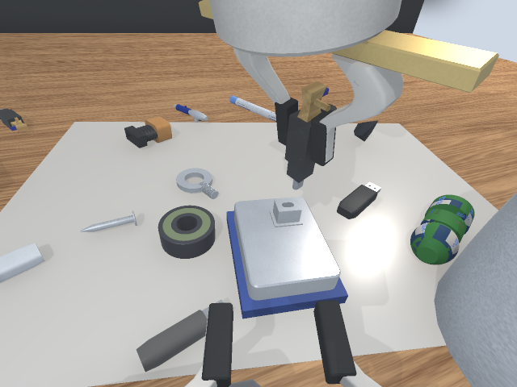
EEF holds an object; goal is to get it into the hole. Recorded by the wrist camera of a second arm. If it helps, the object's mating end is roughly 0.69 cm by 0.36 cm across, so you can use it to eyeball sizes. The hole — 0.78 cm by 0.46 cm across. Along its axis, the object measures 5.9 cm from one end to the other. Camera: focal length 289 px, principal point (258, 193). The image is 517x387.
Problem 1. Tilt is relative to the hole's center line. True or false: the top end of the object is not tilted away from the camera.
True
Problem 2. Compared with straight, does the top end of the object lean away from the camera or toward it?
toward
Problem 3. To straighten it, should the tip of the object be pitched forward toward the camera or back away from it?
The tip should be pitched forward toward the camera.
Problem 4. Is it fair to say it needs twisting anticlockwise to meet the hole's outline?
No
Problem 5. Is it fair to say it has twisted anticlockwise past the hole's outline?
Yes
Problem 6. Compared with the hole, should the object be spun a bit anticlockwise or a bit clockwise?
clockwise
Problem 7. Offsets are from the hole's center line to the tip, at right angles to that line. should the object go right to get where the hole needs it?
no
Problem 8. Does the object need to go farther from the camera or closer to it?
Farther from the camera, by 12.7 mm.
